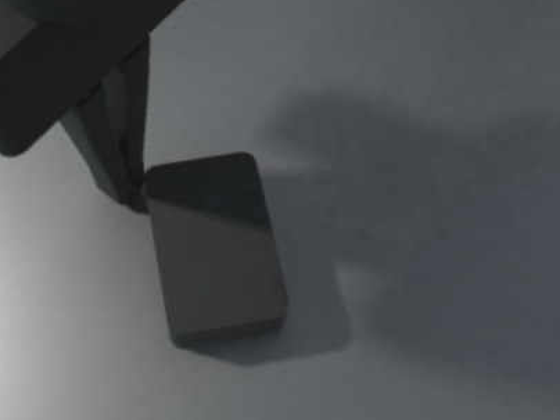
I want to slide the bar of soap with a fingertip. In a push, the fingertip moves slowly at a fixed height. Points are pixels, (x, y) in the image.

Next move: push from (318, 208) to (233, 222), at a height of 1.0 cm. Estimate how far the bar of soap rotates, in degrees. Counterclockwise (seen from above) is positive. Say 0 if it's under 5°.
21
